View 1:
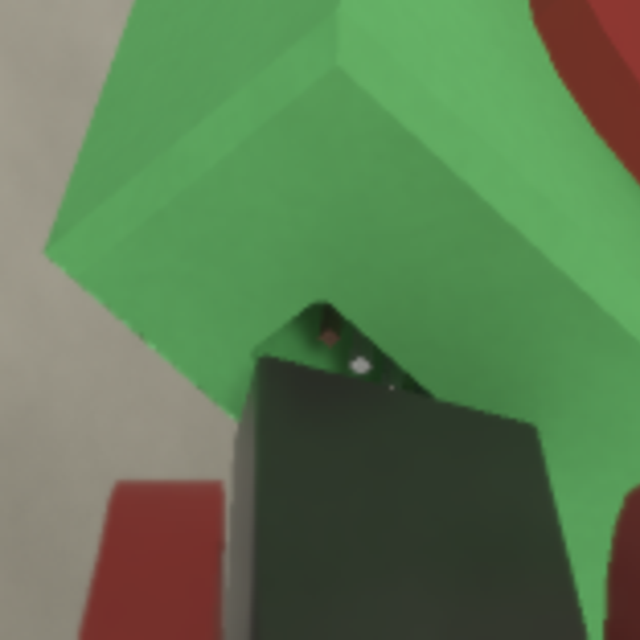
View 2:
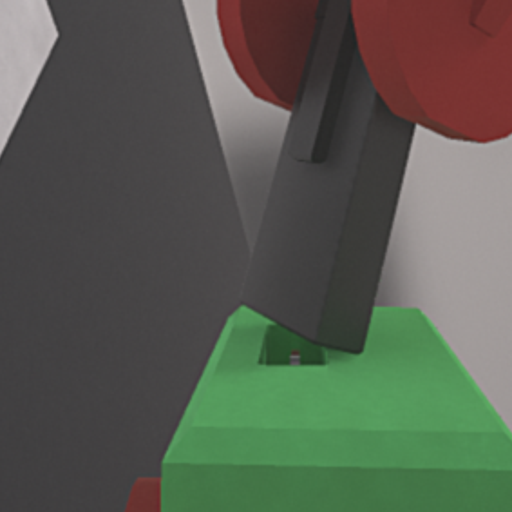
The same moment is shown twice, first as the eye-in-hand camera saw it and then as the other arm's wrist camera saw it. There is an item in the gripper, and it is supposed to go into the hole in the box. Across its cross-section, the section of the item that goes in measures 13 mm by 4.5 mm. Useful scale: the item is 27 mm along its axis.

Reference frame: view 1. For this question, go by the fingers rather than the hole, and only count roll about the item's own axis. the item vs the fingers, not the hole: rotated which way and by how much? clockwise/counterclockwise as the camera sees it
clockwise, 14°
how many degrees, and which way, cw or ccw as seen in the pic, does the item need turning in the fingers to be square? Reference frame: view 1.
14° ccw
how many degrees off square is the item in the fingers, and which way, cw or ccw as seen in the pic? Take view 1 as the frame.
14° cw
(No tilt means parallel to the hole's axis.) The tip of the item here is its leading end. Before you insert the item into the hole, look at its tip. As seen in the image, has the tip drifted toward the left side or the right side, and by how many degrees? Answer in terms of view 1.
The left side, 6 degrees
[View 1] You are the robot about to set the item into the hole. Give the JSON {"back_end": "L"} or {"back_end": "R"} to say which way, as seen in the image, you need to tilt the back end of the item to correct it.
{"back_end": "L"}
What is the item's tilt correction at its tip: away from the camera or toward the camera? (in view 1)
The tip needs 16° toward the camera.
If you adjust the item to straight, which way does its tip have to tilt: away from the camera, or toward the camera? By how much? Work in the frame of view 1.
Toward the camera, 16 degrees
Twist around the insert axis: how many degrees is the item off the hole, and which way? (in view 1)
29°, counterclockwise
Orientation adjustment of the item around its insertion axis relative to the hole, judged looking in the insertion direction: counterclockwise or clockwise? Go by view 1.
clockwise
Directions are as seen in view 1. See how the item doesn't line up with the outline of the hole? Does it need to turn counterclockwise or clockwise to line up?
clockwise
